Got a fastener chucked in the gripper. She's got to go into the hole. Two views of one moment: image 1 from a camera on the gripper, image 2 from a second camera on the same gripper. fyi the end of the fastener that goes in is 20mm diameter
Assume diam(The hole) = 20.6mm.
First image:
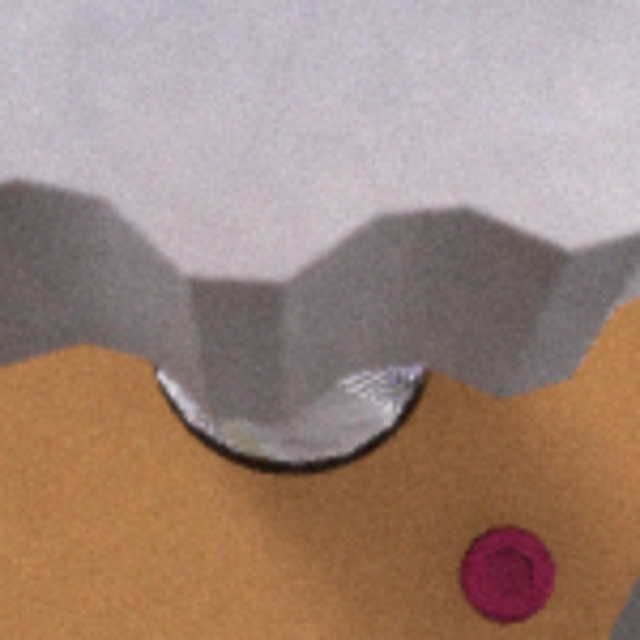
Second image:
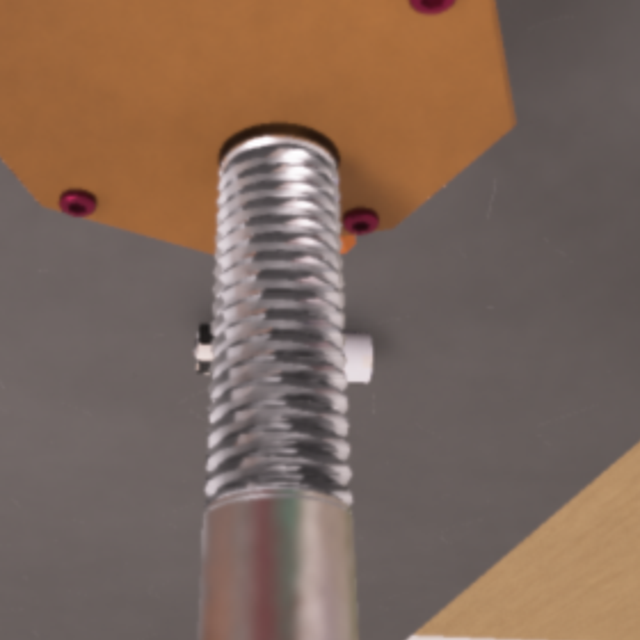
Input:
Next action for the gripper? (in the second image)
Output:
It's lined up and straight, so slide it straight in.
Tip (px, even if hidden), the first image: [292, 327]
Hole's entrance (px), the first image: [293, 332]
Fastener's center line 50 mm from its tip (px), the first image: [295, 108]
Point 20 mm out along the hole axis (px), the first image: [292, 265]
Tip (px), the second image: [278, 168]
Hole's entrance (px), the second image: [279, 160]
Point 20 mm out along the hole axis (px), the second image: [278, 264]
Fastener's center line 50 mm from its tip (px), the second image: [278, 470]
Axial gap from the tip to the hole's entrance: 1.6 mm
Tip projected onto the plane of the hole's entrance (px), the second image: [278, 160]
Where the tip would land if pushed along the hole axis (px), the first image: [292, 332]
